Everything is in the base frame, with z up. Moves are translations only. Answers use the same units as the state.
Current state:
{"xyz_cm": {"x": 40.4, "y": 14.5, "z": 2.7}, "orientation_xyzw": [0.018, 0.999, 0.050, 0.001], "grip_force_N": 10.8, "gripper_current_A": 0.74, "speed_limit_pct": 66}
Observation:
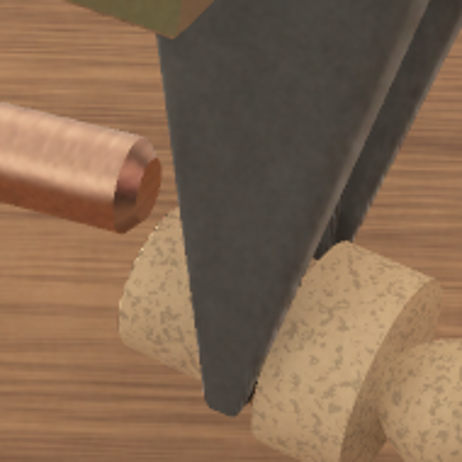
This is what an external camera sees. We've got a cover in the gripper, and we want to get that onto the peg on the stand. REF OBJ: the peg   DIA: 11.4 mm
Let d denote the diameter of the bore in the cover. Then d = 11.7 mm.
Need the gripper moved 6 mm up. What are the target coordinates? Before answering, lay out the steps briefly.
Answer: Now at {"x": 40.4, "y": 14.5, "z": 2.7}
Move by {"x": 0.0, "y": 0.0, "z": 0.6}
x: 40.4 + 0.0 = 40.4
y: 14.5 + 0.0 = 14.5
z: 2.7 + 0.6 = 3.3
=> {"x": 40.4, "y": 14.5, "z": 3.3}
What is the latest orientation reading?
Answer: [0.018, 0.999, 0.050, 0.001]
